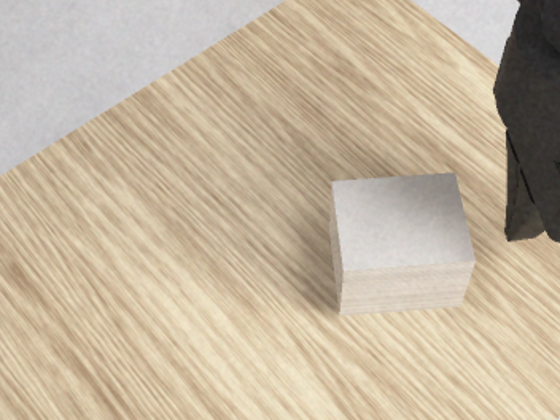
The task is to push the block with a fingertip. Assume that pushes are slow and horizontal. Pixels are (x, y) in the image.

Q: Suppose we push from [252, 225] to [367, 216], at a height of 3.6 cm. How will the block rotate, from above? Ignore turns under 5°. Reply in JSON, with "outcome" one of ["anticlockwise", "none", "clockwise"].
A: {"outcome": "clockwise"}
